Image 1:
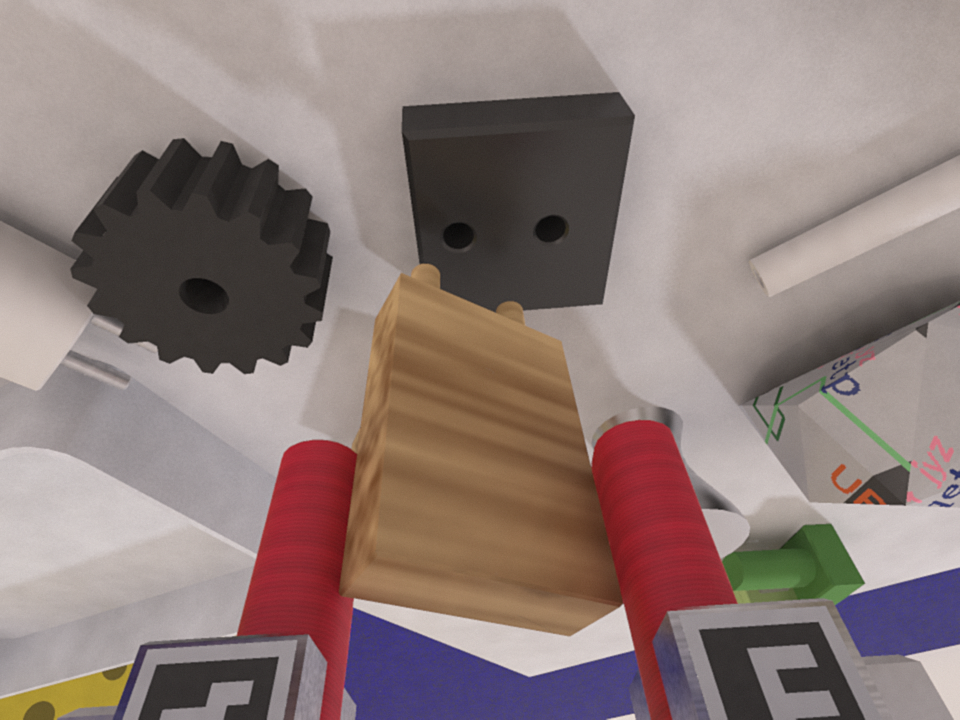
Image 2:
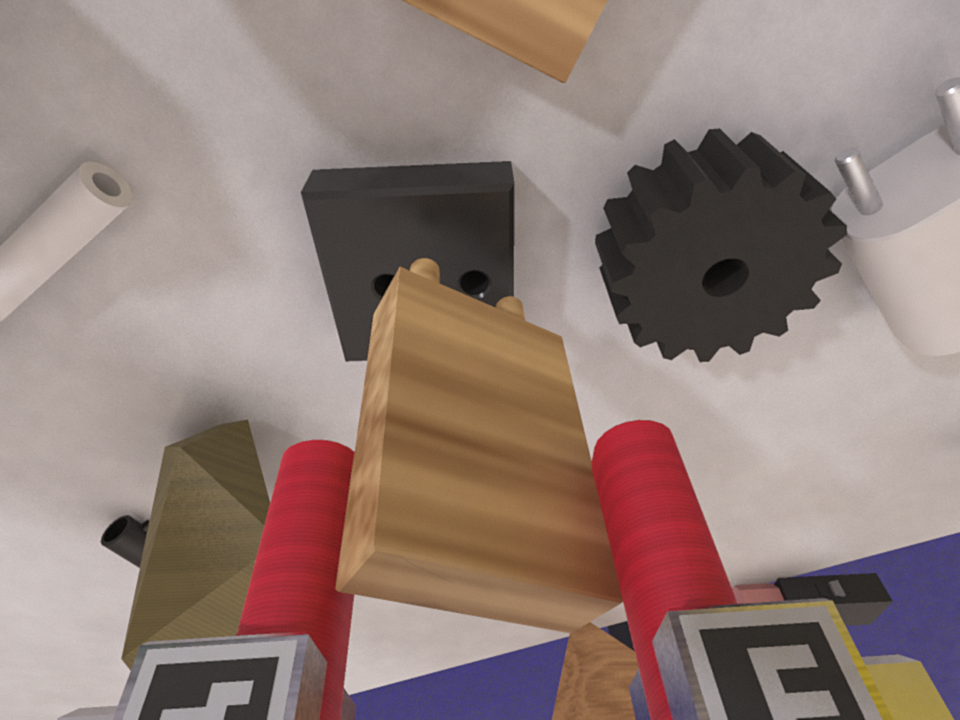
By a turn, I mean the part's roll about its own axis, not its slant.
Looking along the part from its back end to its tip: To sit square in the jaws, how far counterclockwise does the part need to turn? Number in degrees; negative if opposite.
32

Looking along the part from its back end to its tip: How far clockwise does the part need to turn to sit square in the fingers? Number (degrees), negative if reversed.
-32
